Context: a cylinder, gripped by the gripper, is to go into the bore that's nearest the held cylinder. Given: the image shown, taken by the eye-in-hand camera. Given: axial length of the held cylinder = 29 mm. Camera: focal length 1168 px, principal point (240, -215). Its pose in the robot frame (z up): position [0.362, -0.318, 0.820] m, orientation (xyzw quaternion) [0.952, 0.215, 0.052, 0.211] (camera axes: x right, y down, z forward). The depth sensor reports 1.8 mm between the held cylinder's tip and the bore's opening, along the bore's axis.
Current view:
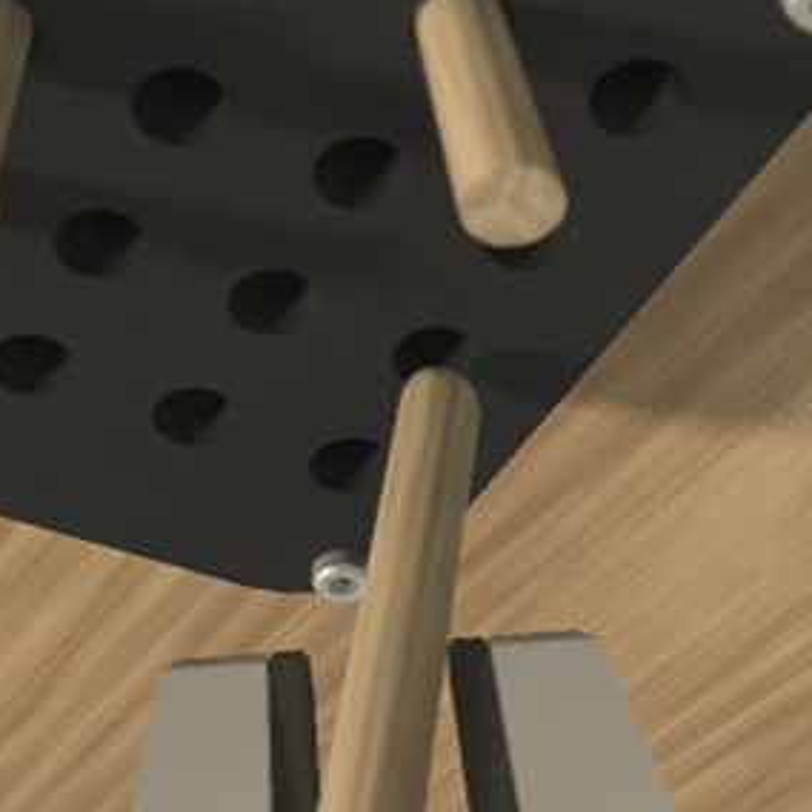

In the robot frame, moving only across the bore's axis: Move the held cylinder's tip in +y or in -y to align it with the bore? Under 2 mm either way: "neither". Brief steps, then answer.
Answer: Move right ≈ -0.4 mm, along [0.80, 0.60, 0.00]
Move away from the camera ≈ 0.1 mm, along [0.60, -0.80, 0.00]
y: -0.4 × 0.6 + 0.1 × -0.8 = -0.3 mm
Answer: neither

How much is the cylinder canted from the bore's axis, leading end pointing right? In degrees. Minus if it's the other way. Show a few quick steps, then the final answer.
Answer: Leading end at (445, 377)
20 mm back along its center line: (393, 680)
If it were straight, that would be at (504, 695)
The difference has a component of 107.0 px left
At about 17.89 px/mm, that's 107.0 / 17.89 = 6.0 mm
Its tail end leans asin(6.0 / 20) = 17° that way, so its leading end points right
Answer: 17

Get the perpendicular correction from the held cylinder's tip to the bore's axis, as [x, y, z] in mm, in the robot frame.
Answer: [-0.3, -0.4, 0.0]

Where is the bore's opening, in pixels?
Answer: (435, 358)

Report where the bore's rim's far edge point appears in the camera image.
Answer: (441, 387)

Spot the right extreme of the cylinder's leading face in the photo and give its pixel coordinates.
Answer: (462, 379)

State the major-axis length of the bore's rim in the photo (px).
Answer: 89

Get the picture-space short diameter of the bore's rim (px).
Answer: 61

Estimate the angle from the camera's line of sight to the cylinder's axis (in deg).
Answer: 52

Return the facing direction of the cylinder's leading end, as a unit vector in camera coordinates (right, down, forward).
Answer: [0.30, -0.42, 0.86]

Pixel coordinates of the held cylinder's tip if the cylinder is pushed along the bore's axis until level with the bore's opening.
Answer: (441, 356)

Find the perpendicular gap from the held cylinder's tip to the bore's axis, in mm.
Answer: 0.4
